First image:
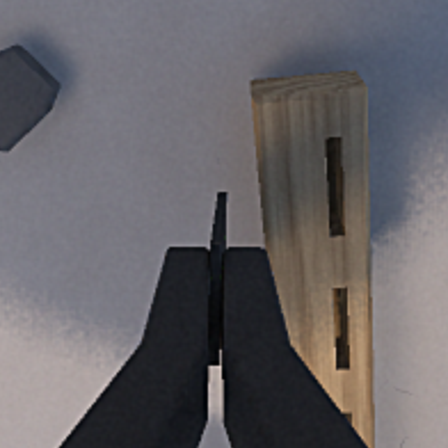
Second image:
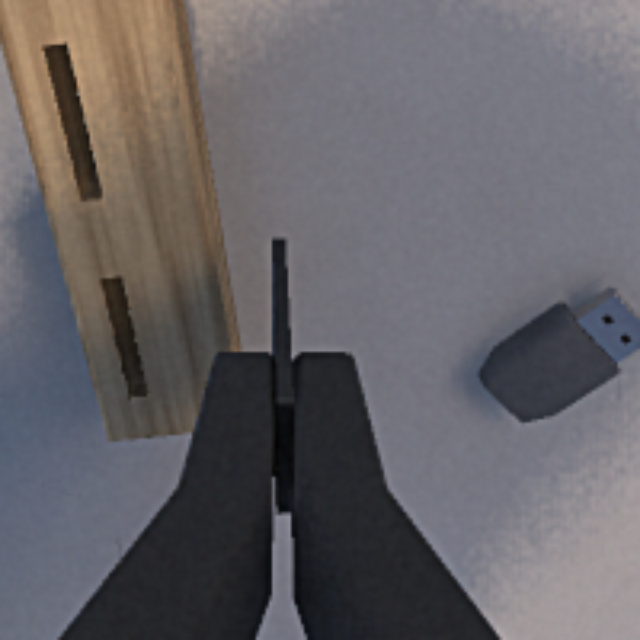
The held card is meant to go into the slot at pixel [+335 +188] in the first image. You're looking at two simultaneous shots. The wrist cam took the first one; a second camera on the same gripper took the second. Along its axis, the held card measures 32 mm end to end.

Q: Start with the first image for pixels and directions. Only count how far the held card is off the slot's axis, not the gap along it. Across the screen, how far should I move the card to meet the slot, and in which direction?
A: 27.7 mm to the right
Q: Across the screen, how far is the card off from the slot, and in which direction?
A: 27.7 mm to the left
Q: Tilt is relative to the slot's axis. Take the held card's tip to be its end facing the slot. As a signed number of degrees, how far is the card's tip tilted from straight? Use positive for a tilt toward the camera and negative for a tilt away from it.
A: -9°
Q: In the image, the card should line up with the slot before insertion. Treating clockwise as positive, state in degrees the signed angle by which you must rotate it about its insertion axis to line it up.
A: -7°
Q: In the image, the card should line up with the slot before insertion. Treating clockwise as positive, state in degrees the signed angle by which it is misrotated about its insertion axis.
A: +7°
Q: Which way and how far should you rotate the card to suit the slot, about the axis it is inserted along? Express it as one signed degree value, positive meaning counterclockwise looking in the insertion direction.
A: +7°
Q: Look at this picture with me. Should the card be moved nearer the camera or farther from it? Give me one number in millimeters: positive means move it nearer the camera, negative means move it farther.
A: +8.2 mm
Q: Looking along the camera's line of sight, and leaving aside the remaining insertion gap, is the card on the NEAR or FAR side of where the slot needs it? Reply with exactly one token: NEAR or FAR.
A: FAR
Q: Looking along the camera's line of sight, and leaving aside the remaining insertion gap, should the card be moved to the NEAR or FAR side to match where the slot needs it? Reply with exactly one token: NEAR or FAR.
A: NEAR
